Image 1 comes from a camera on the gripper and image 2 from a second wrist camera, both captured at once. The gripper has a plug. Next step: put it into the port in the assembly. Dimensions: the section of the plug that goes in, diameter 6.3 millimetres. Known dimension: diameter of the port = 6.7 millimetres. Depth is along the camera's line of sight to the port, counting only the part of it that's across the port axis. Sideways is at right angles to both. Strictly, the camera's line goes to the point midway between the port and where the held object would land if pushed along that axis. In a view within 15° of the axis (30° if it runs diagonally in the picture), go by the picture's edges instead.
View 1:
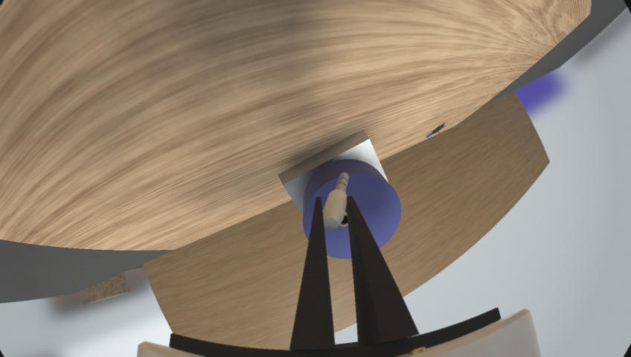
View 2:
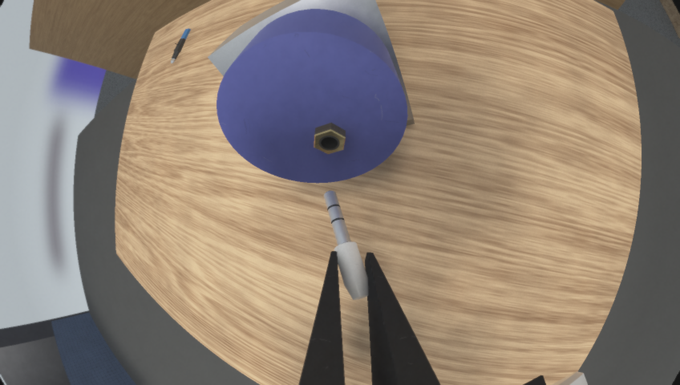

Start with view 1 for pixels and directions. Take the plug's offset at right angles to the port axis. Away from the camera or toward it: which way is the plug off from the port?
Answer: toward

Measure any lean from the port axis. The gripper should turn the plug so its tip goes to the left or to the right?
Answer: So the tip goes to the left.

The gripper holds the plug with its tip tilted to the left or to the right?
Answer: The tip is tilted to the right.

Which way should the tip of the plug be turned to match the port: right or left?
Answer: Left

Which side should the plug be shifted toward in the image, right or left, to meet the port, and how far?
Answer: Left, 9.8 mm
